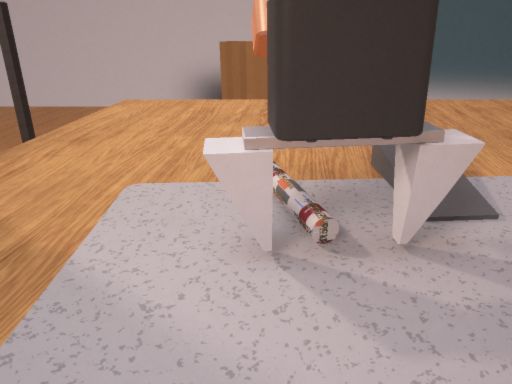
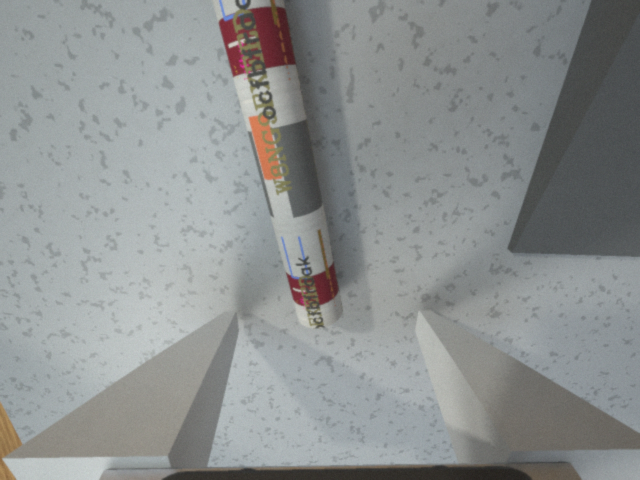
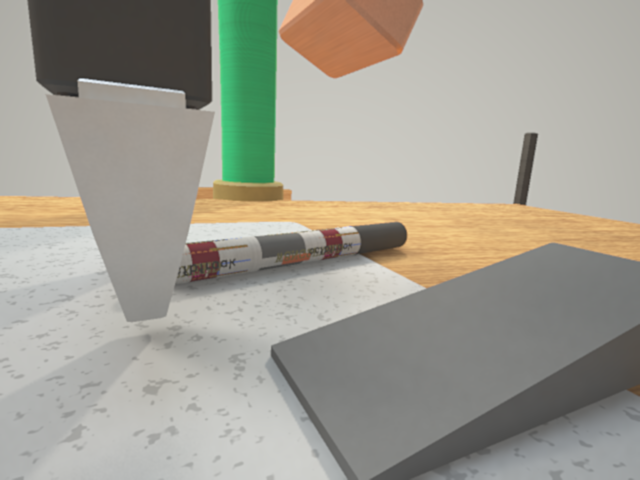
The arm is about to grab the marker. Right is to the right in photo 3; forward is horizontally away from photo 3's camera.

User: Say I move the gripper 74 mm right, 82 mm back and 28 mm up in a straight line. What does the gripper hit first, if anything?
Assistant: The marker
